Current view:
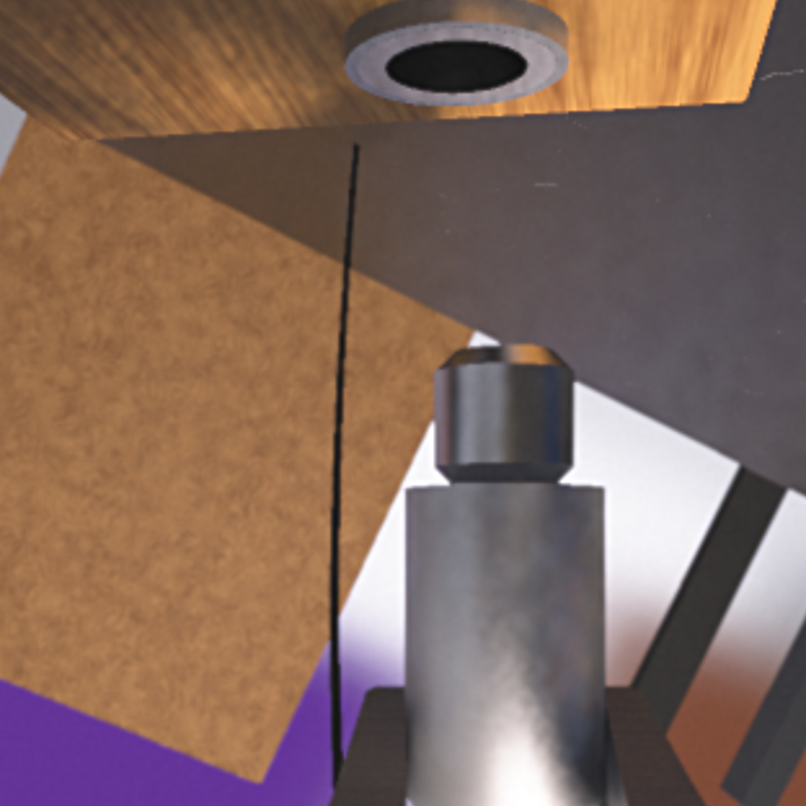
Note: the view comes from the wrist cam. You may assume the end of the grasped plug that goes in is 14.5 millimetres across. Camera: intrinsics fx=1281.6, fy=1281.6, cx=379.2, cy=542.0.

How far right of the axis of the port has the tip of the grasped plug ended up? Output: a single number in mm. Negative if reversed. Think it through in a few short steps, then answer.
Tip at (503, 352), port at (456, 67)
Gap along the axis ≈ 29.4 mm
Pushed straight in, it lands at (504, 67)
Its miss has a component of 48.0 px right
Scale that way ≈ 9.73 px/mm
Offset = 48.0 / 9.73 = 4.9 mm
Answer: 4.9
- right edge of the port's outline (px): (528, 65)
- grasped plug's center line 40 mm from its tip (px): (504, 741)
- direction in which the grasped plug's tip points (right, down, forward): [0.00, -1.00, 0.01]
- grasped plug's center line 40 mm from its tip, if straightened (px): (503, 741)
